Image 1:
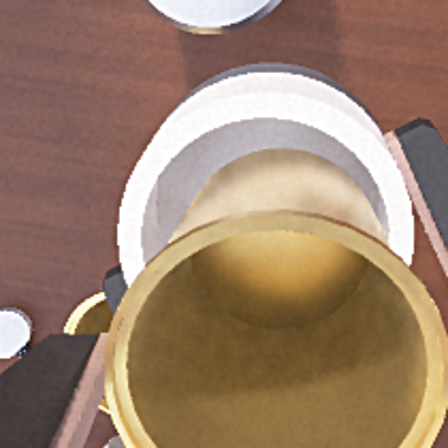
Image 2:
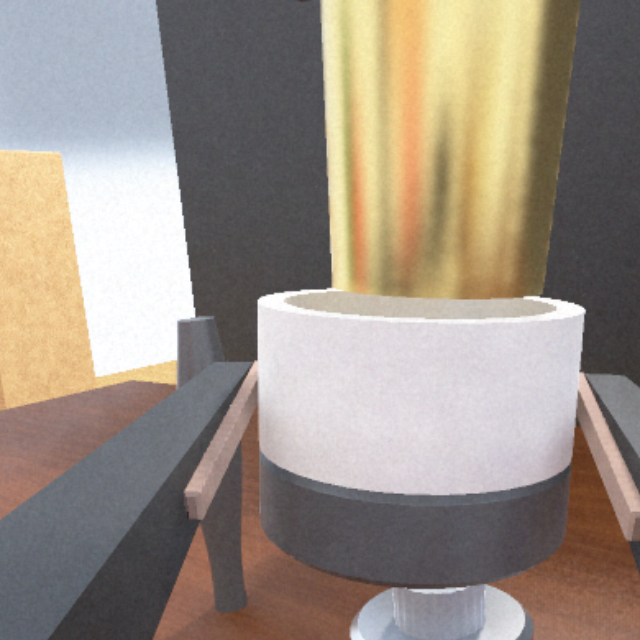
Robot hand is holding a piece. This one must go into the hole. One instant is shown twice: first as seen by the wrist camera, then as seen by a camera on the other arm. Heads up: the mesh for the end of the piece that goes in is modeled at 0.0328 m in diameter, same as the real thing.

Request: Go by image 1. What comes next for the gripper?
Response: It's lined up and straight, so slide it straight in.
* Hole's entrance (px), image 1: (263, 242)
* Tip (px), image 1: (279, 243)
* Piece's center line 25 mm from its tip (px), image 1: (277, 295)
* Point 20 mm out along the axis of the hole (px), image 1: (260, 281)
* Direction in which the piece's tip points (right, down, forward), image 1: [0.11, -0.41, 0.90]
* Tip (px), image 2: (436, 288)
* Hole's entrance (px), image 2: (418, 302)
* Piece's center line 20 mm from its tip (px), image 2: (441, 155)
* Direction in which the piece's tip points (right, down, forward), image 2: [-0.02, 0.97, 0.22]
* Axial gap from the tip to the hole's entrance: 2 mm
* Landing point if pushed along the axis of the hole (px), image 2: (435, 303)
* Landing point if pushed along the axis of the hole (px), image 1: (279, 239)
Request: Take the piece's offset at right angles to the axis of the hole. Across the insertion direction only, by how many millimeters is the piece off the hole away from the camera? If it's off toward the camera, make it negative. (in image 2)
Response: -1 mm
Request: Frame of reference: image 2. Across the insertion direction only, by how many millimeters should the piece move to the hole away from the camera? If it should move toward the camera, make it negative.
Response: +1 mm
